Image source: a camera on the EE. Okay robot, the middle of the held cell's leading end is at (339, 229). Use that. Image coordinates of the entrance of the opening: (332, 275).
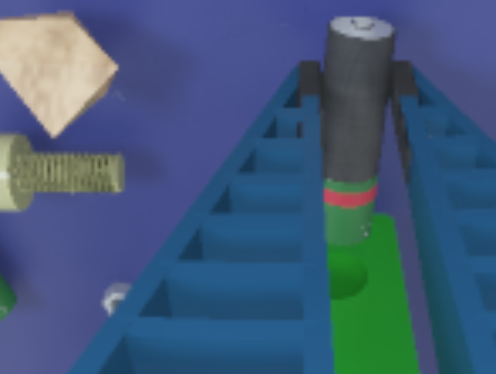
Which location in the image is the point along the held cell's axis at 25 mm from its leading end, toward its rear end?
(350, 134)

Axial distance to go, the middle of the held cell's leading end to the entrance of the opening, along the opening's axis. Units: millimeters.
10.9 mm

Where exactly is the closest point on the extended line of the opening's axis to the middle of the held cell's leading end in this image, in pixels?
(333, 240)

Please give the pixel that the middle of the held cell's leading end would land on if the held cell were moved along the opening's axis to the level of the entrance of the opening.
(339, 263)

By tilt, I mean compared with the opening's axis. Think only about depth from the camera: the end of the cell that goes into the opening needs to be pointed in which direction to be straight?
Away from the camera

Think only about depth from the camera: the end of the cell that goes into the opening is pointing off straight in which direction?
Toward the camera

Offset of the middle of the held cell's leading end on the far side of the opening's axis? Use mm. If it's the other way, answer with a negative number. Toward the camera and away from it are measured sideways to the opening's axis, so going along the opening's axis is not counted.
4.2

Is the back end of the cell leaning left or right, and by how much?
Right, 4.6°

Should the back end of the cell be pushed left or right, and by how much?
Left, 4.6°
